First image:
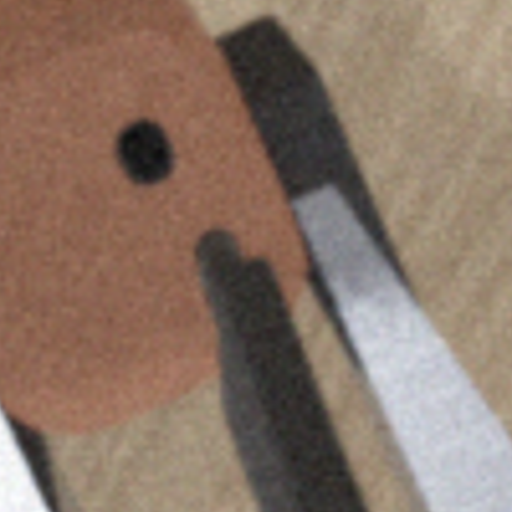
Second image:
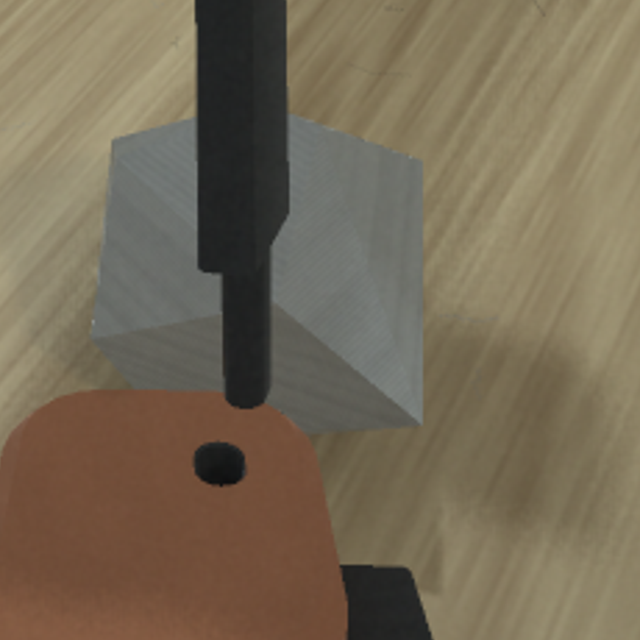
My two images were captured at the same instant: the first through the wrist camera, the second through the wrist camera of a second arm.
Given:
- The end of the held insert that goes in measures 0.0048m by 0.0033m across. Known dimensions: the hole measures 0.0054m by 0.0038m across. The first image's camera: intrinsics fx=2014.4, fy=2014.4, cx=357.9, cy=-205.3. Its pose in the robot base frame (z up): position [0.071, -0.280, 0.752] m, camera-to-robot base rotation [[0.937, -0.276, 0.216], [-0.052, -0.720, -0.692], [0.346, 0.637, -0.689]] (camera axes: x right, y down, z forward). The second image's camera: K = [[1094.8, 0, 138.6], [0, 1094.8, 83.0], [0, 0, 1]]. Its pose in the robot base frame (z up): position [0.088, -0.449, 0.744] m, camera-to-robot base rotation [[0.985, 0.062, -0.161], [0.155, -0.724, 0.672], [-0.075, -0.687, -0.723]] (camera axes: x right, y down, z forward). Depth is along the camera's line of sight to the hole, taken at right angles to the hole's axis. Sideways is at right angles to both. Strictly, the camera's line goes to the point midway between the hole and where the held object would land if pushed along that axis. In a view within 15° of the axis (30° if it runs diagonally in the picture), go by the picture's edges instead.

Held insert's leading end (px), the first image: (216, 255)
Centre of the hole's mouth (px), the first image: (145, 153)
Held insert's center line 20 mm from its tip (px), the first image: (266, 390)
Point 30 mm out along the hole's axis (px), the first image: (225, 327)
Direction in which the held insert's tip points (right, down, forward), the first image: [-0.23, -0.22, 0.95]
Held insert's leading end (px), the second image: (247, 391)
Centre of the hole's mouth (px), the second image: (219, 463)
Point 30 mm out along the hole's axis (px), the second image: (230, 127)
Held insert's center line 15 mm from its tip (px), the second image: (245, 211)
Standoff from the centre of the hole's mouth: 10.5 mm
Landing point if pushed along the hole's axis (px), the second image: (243, 506)
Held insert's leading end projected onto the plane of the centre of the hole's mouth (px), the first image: (189, 200)

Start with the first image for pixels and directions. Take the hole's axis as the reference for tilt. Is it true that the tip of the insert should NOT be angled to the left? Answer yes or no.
no

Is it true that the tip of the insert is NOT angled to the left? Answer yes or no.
yes

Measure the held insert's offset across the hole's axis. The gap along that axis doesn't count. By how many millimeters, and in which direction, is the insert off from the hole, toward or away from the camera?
5.4 mm away from the camera

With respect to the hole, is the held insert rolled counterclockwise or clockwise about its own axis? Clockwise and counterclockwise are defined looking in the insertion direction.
Clockwise

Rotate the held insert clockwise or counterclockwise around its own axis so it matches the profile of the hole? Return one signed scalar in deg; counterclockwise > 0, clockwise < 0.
19

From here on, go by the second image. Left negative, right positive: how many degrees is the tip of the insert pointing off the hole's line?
3°

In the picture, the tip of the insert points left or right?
right
